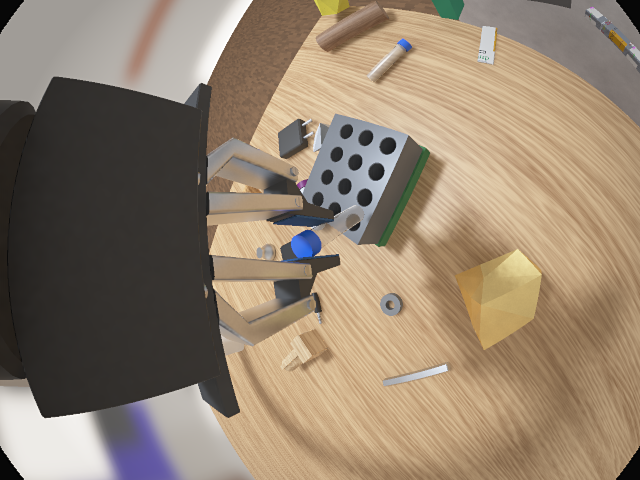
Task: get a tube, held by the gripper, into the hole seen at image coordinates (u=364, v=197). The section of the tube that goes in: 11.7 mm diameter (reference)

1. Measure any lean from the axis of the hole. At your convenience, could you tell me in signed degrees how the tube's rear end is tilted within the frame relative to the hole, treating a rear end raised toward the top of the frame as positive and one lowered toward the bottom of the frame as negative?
-20°

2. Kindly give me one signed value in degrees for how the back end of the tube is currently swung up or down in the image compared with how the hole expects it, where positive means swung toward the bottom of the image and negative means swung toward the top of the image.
+20°

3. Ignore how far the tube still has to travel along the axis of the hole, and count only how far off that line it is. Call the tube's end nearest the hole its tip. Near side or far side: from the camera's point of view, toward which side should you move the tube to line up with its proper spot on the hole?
Far side

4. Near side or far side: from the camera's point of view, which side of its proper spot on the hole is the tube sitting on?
Near side

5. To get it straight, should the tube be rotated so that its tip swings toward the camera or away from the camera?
Toward the camera

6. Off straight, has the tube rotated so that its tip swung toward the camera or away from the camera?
Away from the camera

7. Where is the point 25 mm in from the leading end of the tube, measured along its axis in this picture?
(337, 225)

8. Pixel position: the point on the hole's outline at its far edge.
(357, 196)

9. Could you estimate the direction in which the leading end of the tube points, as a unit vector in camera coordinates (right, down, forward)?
[0.59, -0.38, 0.71]

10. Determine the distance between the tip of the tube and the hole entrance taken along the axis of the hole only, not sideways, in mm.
14

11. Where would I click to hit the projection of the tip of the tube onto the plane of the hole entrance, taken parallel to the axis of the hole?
(368, 214)

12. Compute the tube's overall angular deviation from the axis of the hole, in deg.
22
